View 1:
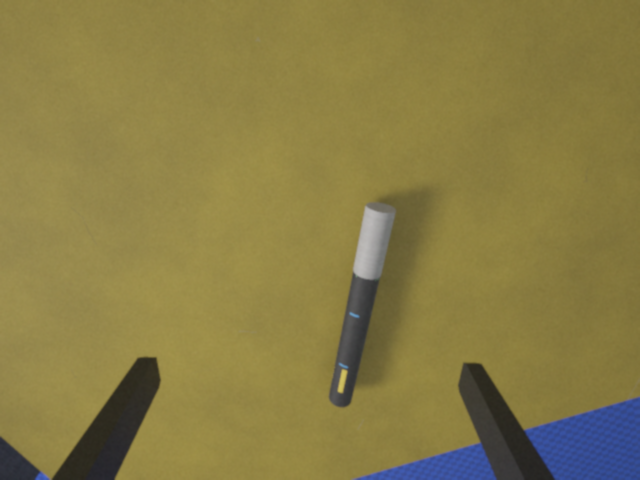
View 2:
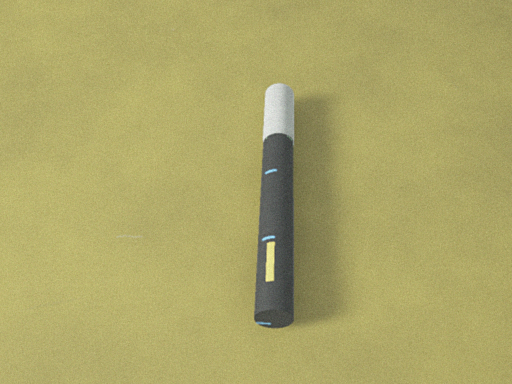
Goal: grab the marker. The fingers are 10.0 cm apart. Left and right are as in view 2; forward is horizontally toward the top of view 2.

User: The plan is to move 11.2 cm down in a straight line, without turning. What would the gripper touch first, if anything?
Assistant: The table
